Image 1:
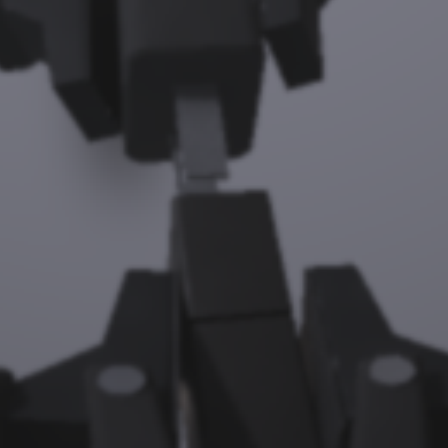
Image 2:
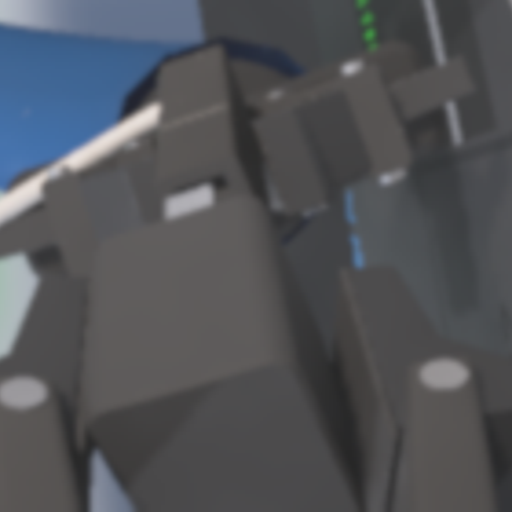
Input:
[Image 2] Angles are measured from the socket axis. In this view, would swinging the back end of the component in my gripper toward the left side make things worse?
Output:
No
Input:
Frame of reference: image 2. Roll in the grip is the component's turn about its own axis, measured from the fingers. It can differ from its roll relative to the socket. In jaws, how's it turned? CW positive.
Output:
-21°
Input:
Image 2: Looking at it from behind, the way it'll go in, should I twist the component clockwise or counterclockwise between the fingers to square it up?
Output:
clockwise
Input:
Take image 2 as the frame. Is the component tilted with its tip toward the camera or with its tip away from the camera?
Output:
It's tilted 3° with its tip toward the camera.
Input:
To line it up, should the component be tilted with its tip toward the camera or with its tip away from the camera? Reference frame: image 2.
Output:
Tilt it 3° with its tip away from the camera.
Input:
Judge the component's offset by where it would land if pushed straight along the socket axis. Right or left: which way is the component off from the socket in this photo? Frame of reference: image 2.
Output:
It's off to the left.
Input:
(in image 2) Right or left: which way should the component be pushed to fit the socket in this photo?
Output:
It should be pushed to the right.
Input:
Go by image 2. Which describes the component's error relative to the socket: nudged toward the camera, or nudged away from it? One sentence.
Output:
It's nudged toward the camera.
